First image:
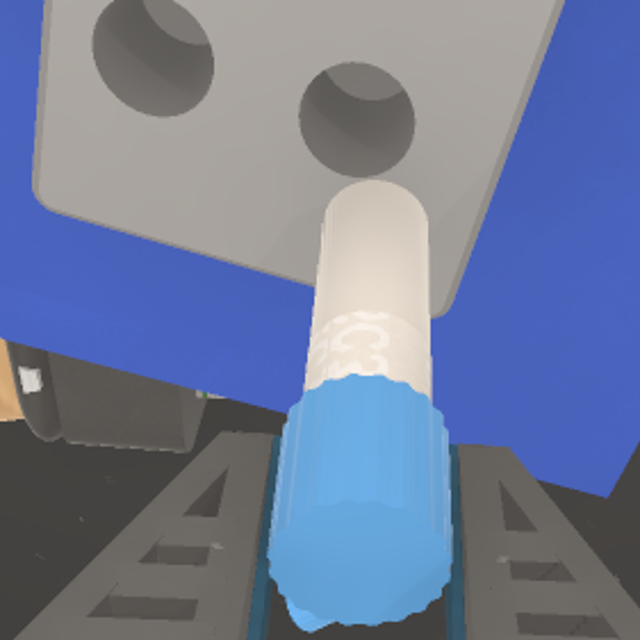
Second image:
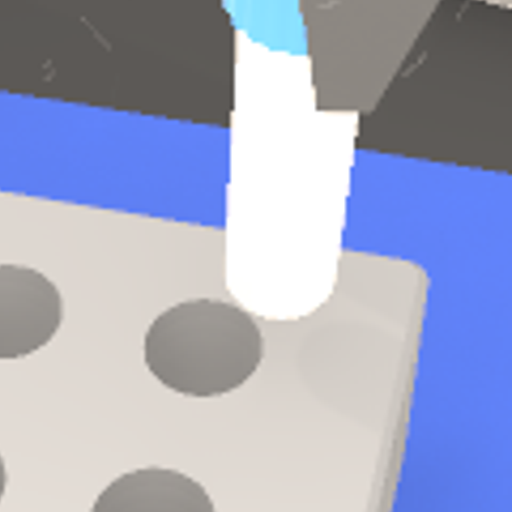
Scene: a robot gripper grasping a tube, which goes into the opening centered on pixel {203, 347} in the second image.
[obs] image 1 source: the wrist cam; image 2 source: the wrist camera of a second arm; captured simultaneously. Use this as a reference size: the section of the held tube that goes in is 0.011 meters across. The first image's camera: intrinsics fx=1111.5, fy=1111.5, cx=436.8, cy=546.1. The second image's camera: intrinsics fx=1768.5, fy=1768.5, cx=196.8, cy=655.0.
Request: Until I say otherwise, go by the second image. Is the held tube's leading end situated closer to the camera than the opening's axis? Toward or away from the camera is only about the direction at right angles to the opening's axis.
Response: No
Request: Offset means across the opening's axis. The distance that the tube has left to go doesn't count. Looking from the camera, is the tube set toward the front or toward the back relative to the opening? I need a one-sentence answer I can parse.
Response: It is set toward the back.
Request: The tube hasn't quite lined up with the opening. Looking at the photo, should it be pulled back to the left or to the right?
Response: It should be pulled back to the left.
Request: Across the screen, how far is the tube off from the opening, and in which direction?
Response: 7.7 mm to the right
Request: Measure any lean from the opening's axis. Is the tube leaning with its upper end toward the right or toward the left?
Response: Its upper end is leaning toward the right.
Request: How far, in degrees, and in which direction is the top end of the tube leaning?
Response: 2.9° to the right
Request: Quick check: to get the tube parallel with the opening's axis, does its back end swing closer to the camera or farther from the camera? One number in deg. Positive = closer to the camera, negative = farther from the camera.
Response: +2.3
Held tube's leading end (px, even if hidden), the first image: (375, 224)
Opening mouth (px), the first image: (357, 121)
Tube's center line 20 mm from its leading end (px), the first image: (370, 336)
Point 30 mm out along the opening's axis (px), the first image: (330, 264)
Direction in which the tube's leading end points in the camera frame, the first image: [-0.01, -0.72, 0.69]
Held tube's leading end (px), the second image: (278, 280)
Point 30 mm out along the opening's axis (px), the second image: (195, 139)
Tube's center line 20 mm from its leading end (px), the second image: (293, 130)
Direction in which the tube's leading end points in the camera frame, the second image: [-0.03, 0.49, 0.87]
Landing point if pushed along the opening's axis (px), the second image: (277, 324)
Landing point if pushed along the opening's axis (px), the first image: (380, 193)
